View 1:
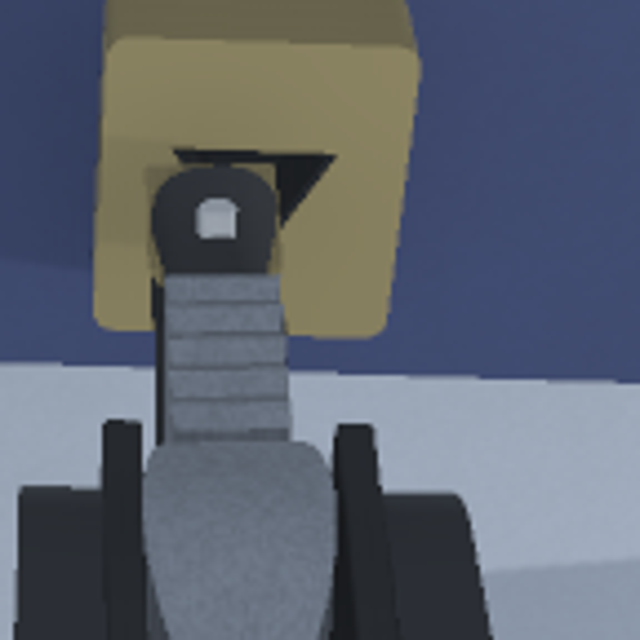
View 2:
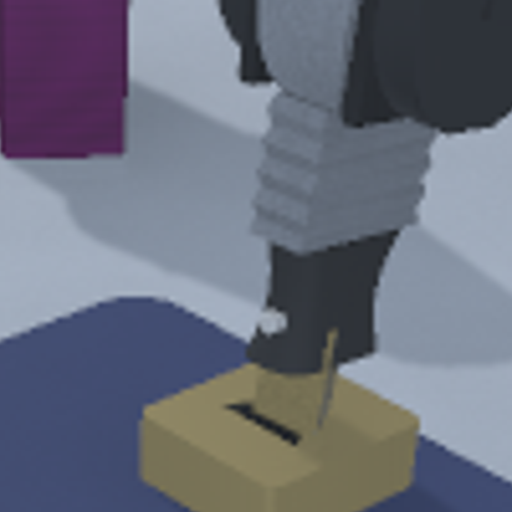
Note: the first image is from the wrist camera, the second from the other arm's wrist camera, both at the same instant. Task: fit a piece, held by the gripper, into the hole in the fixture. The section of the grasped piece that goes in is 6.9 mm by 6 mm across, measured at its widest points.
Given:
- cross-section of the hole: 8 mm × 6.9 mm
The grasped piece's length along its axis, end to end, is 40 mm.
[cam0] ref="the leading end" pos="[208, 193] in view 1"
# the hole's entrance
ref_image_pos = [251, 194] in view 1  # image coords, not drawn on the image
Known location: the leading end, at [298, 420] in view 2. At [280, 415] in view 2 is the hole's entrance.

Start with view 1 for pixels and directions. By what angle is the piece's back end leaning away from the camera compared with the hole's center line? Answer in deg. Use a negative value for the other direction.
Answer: 7
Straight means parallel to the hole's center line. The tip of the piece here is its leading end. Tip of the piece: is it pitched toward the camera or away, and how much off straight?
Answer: Toward, 7°
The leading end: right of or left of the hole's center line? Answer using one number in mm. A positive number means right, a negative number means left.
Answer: -2.3
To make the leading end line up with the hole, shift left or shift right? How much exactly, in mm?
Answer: Right, 2.3 mm
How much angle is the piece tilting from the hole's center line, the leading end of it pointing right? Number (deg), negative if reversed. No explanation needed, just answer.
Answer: 1
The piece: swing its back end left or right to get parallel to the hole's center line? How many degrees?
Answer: Right, 1°
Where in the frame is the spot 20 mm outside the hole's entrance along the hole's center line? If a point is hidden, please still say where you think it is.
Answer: [272, 395]
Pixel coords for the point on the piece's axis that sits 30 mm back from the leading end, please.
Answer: [231, 581]
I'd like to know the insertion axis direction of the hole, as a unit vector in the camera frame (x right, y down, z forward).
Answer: [0.00, -0.65, 0.76]
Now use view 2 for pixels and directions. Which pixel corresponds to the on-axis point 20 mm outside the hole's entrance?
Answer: [300, 185]
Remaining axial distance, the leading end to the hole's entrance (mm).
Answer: 0.6 mm
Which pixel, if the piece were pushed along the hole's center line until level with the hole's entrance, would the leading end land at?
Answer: [297, 427]
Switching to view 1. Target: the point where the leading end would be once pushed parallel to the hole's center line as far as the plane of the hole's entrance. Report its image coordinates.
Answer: [208, 187]
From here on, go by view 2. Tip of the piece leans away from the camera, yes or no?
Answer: No
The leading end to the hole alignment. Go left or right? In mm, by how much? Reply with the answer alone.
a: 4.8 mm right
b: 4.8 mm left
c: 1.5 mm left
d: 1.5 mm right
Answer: c
